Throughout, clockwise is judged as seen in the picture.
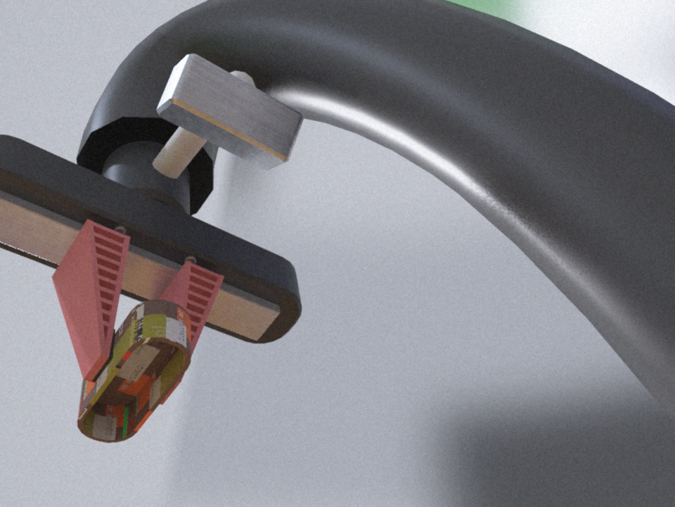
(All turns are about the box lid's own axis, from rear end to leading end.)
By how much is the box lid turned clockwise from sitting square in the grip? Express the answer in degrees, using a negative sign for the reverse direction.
0.0
